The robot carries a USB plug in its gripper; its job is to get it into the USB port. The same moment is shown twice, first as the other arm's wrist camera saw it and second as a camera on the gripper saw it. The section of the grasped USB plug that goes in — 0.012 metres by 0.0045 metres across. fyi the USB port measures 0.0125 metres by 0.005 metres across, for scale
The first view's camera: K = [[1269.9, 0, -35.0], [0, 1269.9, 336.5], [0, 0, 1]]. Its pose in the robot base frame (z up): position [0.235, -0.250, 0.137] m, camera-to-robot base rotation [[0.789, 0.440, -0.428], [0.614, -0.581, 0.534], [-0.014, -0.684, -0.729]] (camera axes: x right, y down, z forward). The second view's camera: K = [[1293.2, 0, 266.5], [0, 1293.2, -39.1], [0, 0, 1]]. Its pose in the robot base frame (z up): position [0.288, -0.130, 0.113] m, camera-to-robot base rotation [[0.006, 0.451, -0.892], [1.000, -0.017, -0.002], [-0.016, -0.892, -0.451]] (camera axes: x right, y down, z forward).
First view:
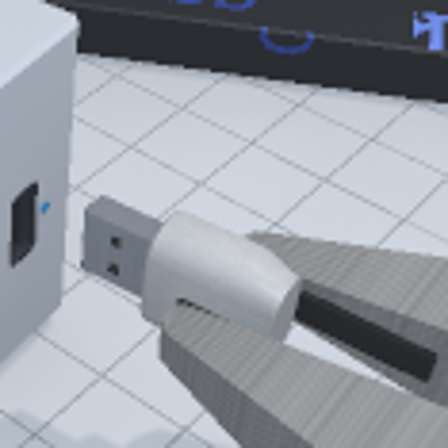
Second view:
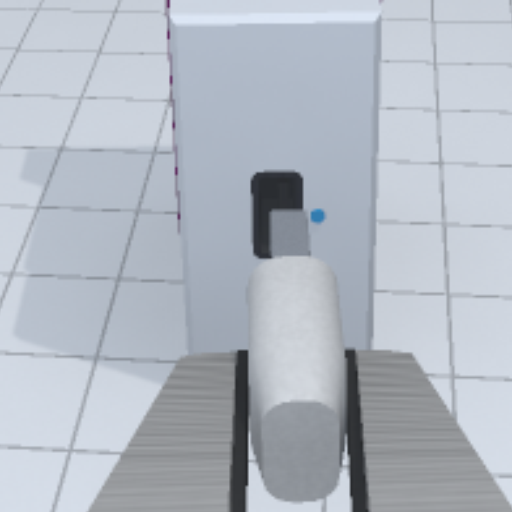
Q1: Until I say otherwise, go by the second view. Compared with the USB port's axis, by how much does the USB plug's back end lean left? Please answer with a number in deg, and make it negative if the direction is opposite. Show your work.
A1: Tip at (289, 248)
30 mm back along its center line: (300, 440)
If it were straight, that would be at (295, 440)
The difference has a component of 4.5 px right
At about 9.83 px/mm, that's 4.5 / 9.83 = 0.5 mm
Its back end leans asin(0.5 / 30) = 1° that way, so its tip points left
So: -1
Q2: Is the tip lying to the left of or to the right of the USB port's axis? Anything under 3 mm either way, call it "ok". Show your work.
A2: Tip at (289, 248), USB port at (277, 215)
Gap along the axis ≈ 11.2 mm
Pushed straight in, it lands at (287, 192)
Its miss has a component of 10.4 px right
Scale that way ≈ 7.65 px/mm
Offset = 10.4 / 7.65 = 1.4 mm
So: ok
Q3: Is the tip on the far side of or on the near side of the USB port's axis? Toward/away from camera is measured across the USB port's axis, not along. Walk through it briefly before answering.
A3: The second view: tip at (289, 248), USB port at (277, 215)
The first view: tip at (90, 231), USB port at (23, 224)
Let g be the gap along the axis, d the offset away from the second view's camera, and s the offset to the right in the second view
s ≈ 1.4 mm
In the second view it looks 4.0 mm out along the axis: 0.62 g + 0.79 d - 0.01 s = 4.0
In the first view it looks 9.3 mm out along the axis: 0.9 g + 0.32 d + 0.29 s = 9.3
Solving: g = 11.2 mm, d = -3.7 mm
So: near side
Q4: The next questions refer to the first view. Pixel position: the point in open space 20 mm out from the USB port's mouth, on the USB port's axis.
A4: (133, 279)
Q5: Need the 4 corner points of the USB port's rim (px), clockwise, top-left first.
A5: (14, 202), (34, 185), (32, 246), (13, 263)
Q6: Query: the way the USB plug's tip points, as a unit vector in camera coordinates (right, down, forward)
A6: [-0.80, -0.43, 0.42]
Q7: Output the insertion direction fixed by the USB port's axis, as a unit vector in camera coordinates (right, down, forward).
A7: [-0.79, -0.44, 0.43]
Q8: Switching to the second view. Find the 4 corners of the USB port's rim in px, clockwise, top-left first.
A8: (257, 177), (296, 176), (296, 253), (259, 253)
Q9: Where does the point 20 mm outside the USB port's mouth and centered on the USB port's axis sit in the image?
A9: (279, 322)
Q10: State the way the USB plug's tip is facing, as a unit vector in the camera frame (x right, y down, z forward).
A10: [-0.02, -0.45, 0.89]
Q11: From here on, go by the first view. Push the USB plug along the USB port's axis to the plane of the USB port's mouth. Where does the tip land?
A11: (29, 202)
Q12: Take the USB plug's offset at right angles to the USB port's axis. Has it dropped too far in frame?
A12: No
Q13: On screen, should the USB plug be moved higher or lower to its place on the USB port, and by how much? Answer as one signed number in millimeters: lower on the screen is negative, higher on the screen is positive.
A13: -3.5 mm
